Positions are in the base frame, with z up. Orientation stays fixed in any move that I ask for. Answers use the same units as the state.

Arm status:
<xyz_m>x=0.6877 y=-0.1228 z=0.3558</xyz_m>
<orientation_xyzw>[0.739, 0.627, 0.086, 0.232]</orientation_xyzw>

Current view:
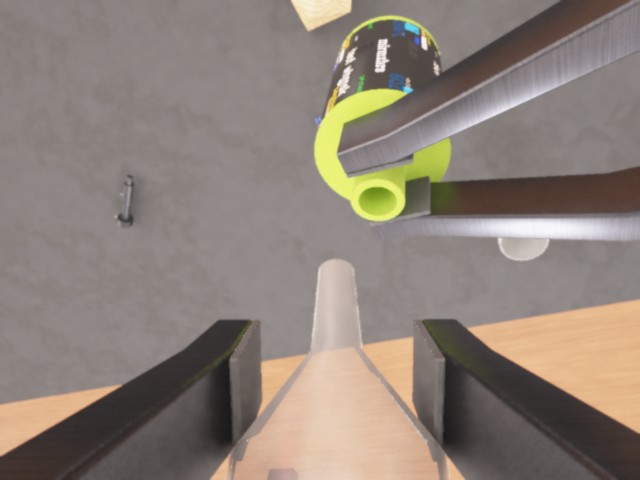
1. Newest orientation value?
[0.739, 0.627, 0.086, 0.232]
